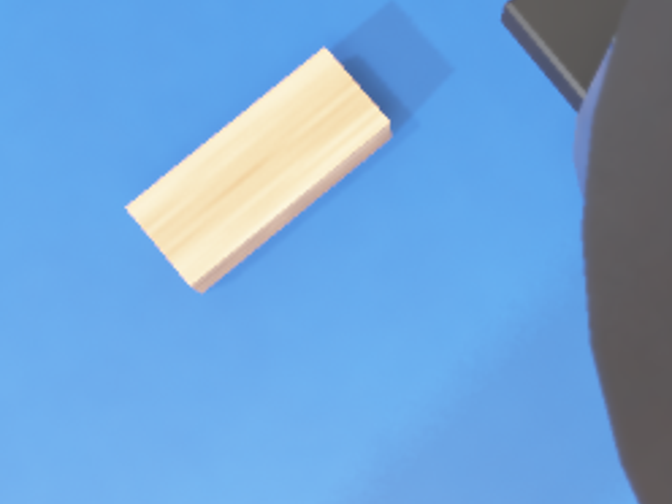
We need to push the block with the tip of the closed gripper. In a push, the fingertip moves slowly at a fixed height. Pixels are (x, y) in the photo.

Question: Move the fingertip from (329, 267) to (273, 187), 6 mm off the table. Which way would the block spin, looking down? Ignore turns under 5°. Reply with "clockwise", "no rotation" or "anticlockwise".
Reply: no rotation
